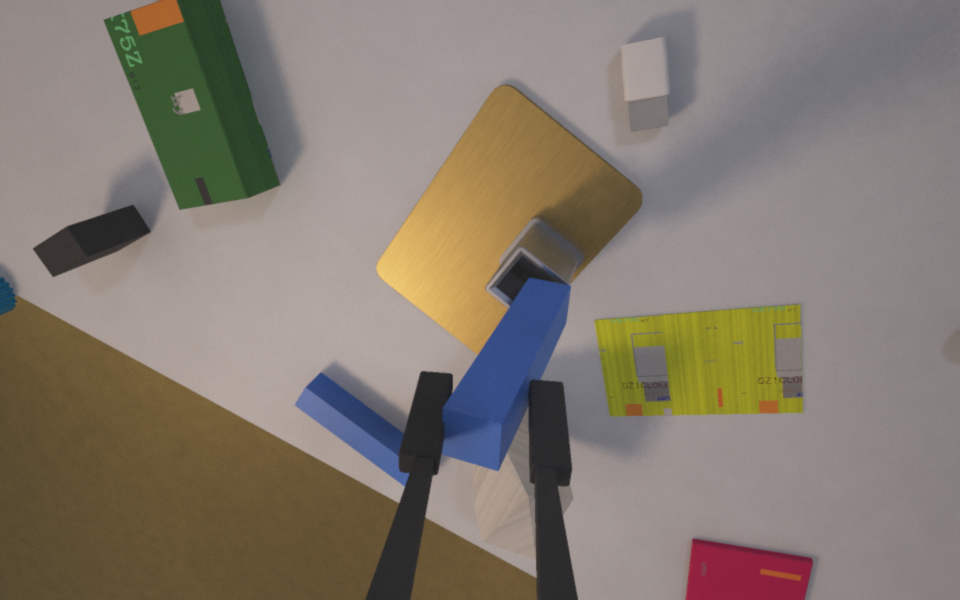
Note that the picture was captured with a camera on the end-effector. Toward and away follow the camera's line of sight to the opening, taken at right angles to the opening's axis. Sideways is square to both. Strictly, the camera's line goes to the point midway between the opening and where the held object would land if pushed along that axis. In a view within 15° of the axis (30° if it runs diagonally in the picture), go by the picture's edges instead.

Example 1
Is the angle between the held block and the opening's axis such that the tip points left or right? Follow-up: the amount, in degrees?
right, 3°
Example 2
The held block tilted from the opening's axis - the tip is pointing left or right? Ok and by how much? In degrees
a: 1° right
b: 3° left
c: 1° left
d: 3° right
d
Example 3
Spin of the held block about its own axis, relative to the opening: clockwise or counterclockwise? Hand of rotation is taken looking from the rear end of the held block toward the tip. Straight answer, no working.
counterclockwise
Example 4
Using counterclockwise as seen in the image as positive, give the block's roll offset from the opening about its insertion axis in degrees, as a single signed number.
32
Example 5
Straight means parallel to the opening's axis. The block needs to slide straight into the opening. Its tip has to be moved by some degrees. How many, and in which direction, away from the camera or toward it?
4 degrees, away from the camera.
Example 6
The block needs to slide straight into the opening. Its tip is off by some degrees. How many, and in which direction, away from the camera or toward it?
4 degrees, toward the camera.
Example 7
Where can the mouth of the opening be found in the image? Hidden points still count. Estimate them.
(525, 287)
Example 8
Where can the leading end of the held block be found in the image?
(547, 300)
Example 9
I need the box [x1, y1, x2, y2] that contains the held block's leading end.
[525, 277, 571, 323]
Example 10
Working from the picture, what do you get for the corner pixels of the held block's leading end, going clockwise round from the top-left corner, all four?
(529, 277), (571, 285), (566, 323), (525, 314)
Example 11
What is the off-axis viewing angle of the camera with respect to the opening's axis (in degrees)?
26°
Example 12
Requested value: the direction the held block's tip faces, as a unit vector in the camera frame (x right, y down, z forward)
[0.35, -0.44, 0.83]
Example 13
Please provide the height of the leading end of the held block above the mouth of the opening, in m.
0.0036 m
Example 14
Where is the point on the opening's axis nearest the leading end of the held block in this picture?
(523, 291)
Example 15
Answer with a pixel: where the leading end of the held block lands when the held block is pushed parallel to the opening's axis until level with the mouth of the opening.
(549, 296)
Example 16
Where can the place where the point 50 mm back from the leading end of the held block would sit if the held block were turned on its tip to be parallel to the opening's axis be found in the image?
(520, 364)
